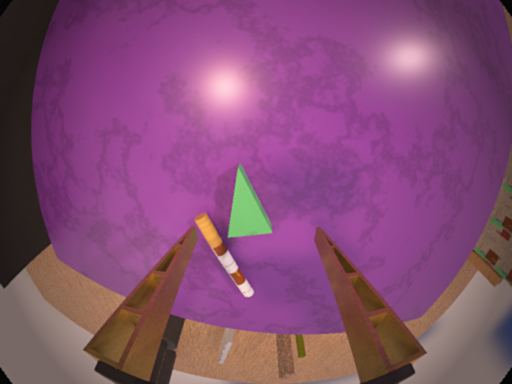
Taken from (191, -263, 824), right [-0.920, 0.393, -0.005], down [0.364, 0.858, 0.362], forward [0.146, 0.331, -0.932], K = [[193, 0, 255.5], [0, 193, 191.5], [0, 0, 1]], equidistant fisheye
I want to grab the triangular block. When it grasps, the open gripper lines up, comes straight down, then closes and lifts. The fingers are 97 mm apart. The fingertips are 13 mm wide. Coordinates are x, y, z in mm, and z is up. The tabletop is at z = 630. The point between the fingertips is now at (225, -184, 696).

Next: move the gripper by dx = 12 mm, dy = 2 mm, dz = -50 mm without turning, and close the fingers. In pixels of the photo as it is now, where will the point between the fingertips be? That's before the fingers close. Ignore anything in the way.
(246, 212)

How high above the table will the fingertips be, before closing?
16 mm

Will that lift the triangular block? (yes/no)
yes

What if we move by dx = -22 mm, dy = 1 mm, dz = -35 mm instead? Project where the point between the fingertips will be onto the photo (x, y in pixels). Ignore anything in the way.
(278, 207)

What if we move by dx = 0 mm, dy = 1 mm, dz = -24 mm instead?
(256, 221)

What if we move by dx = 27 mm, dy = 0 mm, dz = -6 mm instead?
(227, 240)

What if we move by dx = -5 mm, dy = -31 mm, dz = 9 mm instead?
(245, 205)

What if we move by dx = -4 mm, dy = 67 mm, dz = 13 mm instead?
(288, 293)

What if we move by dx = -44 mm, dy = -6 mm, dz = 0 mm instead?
(307, 209)

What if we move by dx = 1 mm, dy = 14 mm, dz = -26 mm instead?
(260, 231)
